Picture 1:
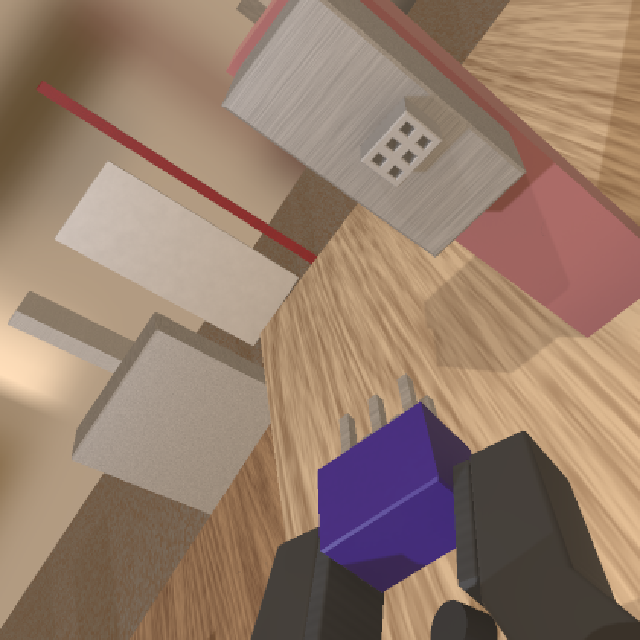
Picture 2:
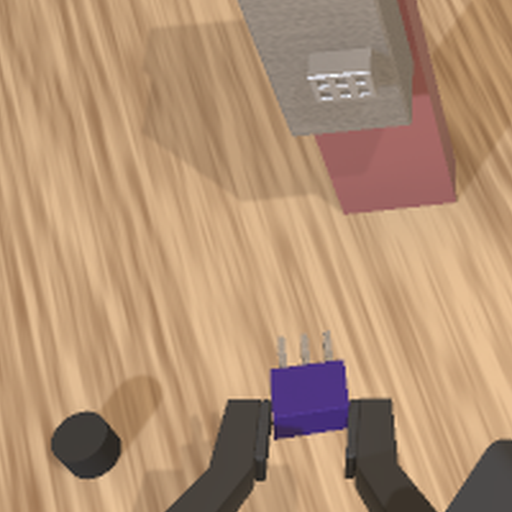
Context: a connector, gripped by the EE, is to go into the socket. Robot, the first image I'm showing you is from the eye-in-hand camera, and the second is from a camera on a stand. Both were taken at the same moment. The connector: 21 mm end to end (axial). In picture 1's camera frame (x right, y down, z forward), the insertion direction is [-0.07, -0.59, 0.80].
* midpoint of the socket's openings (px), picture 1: (401, 151)
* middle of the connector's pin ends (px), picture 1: (386, 409)
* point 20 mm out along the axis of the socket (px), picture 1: (406, 193)
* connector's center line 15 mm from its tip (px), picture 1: (400, 494)
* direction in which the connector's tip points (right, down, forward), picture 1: [-0.15, -0.50, 0.85]
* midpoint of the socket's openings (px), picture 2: (343, 88)
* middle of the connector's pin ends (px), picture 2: (303, 341)
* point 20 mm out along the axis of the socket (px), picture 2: (340, 146)
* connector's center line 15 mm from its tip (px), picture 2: (309, 398)
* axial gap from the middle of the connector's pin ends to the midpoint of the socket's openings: 78.2 mm
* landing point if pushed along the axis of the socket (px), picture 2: (321, 82)
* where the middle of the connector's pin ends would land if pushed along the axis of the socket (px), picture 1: (376, 159)
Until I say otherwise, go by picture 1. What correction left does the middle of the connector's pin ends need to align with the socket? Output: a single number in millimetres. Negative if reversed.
-6.0
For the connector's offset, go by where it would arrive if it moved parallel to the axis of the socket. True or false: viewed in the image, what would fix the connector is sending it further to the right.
True
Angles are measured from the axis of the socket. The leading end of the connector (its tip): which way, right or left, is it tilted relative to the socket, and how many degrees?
Left, 5°
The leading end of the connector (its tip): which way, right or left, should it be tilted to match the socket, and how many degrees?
Right, 5°
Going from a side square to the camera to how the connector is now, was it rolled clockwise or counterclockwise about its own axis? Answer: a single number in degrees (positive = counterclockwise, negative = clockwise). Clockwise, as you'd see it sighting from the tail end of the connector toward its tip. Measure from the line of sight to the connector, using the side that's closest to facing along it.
30
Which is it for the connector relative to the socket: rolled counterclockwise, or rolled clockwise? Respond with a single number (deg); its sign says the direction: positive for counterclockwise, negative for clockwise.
-13
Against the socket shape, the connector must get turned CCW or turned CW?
CCW
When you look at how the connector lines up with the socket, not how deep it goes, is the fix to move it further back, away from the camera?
No
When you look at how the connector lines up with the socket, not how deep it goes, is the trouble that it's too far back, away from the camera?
Yes
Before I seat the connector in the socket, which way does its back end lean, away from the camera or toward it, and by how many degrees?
Toward the camera, by 6 degrees.
